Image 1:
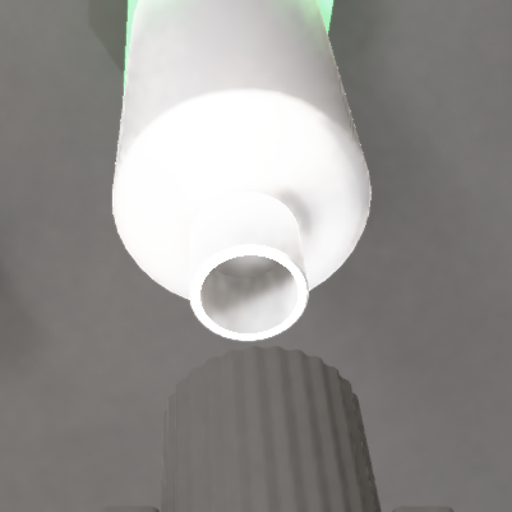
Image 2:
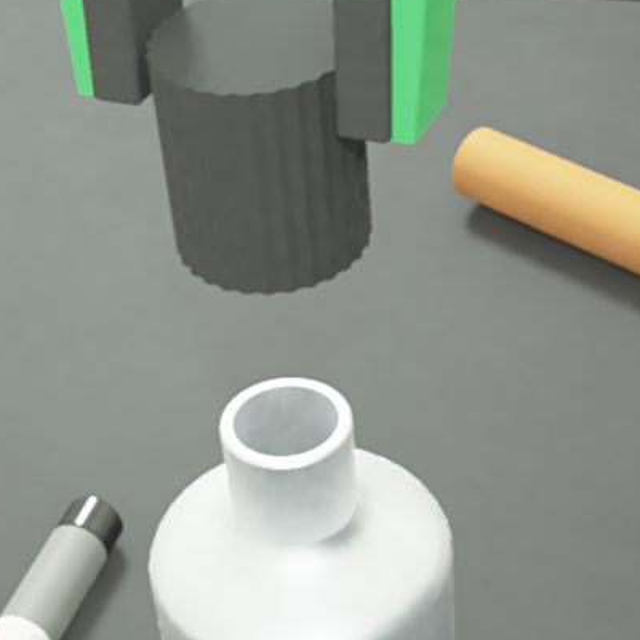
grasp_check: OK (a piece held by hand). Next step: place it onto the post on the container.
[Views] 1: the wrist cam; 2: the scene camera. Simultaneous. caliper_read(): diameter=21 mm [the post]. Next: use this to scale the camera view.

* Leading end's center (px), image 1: (261, 422)
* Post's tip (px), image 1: (249, 295)
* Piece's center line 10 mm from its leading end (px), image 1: (266, 474)
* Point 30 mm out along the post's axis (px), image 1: (259, 418)
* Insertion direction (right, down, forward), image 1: [0.00, -0.51, 0.86]
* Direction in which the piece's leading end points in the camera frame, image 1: [0.00, -0.51, 0.86]
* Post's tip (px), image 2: (285, 420)
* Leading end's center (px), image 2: (273, 235)
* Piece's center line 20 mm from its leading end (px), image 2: (261, 116)
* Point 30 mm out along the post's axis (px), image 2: (268, 268)
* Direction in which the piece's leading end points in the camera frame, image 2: [0.08, 0.74, 0.67]
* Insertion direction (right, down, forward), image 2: [0.08, 0.74, 0.67]
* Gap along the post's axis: 34 mm
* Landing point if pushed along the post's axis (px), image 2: (292, 408)
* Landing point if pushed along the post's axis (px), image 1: (249, 281)
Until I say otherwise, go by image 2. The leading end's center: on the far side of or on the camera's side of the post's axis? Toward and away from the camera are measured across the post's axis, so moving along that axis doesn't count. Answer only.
Far side
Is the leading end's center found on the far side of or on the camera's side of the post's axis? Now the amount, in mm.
3 mm to the far side
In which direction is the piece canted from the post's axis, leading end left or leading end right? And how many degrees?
0.0°
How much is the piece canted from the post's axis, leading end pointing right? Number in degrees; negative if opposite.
0.0
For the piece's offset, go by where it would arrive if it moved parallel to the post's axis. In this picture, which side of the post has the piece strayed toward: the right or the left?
It has strayed toward the right.
